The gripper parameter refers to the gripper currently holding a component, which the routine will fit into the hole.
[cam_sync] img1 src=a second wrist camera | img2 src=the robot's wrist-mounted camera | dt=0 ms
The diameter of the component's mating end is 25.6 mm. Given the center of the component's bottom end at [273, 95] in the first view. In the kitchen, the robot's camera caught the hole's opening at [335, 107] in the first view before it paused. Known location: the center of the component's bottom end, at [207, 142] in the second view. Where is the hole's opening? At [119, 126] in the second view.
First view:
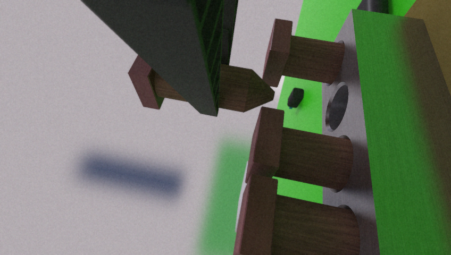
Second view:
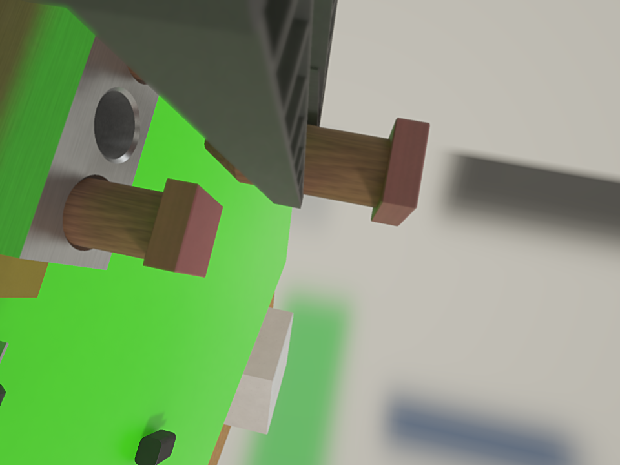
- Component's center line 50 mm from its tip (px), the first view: [190, 81]
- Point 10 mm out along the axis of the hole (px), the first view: [318, 104]
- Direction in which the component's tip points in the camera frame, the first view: [0.98, 0.19, -0.07]
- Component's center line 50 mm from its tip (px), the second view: [335, 165]
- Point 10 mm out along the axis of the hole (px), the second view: [143, 130]
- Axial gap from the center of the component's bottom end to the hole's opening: 0.0356 m
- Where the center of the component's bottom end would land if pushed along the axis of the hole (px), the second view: [119, 126]
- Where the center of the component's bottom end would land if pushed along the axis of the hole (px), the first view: [335, 107]
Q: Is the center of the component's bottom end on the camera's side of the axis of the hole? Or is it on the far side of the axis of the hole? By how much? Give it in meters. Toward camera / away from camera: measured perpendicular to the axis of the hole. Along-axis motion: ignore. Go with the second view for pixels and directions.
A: 0.0000 m
